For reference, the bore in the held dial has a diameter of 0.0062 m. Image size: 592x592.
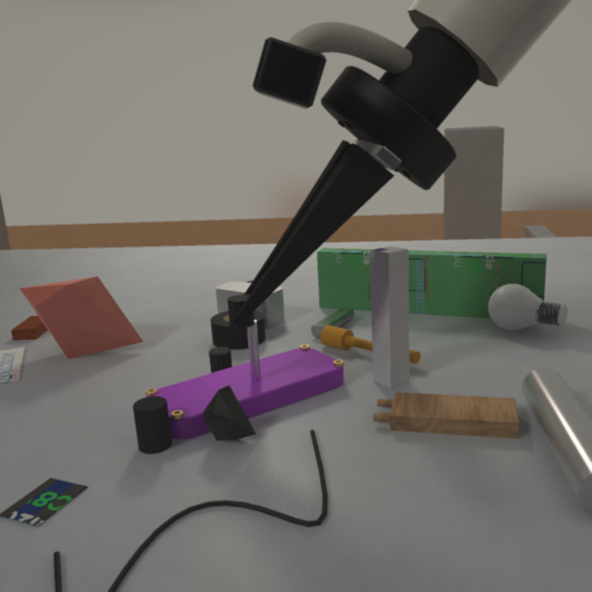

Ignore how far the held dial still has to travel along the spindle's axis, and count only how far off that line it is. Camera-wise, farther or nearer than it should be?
Nearer

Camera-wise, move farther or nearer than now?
Farther

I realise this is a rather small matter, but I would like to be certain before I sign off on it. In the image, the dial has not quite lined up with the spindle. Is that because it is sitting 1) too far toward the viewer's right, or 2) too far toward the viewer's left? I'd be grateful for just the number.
2

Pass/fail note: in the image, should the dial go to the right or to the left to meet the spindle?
To the right
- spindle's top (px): x=251, y=321
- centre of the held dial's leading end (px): x=242, y=324
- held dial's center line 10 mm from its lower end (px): x=240, y=308
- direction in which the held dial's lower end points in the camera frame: [0.06, 0.96, 0.28]
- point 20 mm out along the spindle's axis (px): x=249, y=288
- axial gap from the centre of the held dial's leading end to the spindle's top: 0.2 mm
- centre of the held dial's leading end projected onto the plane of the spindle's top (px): x=242, y=324
